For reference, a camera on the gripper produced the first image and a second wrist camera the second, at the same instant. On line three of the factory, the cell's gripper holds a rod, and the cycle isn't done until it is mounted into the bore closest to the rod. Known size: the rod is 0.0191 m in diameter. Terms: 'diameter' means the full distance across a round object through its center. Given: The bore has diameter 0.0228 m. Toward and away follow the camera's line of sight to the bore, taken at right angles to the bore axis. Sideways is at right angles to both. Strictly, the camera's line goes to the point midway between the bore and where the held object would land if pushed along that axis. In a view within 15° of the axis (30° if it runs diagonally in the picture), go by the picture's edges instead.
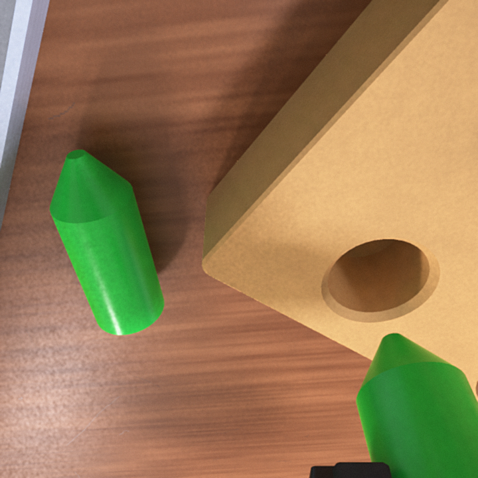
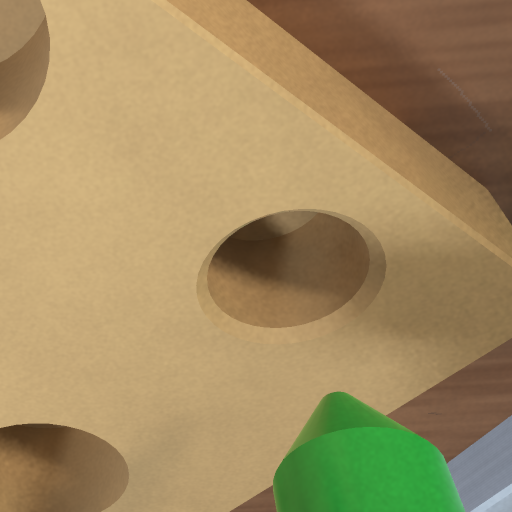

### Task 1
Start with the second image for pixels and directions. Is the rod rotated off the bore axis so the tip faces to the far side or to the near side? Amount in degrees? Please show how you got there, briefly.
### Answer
If it were straight, the rod would be seen about 55° from end-on
It's seen about 51° from end-on
Its back end leans 55 - 51 = 4° to the near side, so its tip points to the far side
Answer: 4 degrees to the far side
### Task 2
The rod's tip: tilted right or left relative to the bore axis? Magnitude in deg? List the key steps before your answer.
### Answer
Tip at (336, 402)
10 mm back along its center line: (355, 470)
If it were straight, that would be at (358, 473)
The difference has a component of 2.2 px left
At about 9.02 px/mm, that's 2.2 / 9.02 = 0.2 mm
Its back end leans asin(0.2 / 10) = 1° that way, so its tip points right
Answer: 1 degree right
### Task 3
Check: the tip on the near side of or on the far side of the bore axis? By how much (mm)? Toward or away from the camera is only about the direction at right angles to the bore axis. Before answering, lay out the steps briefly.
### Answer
The second image: tip at (336, 402), bore at (289, 281)
The first image: tip at (392, 339), bore at (379, 283)
Let g be the gap along the axis, d the offset away from the second image's camera, and s the offset to the right in the second image
s ≈ 1.2 mm
In the second image it looks 15.9 mm out along the axis: 0.72 g + 0.7 d - 0.01 s = 15.9
In the first image it looks 10.8 mm out along the axis: 0.72 g - 0.69 d - 0.01 s = 10.8
Solving: g = 18.5 mm, d = 3.7 mm
Answer: 3.7 mm to the far side
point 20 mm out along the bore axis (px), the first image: (403, 355)
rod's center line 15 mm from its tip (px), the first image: (417, 412)
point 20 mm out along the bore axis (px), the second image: (324, 396)
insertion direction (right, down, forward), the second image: [0.01, -0.63, 0.78]
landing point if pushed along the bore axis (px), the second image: (303, 297)
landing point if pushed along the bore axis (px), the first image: (371, 273)
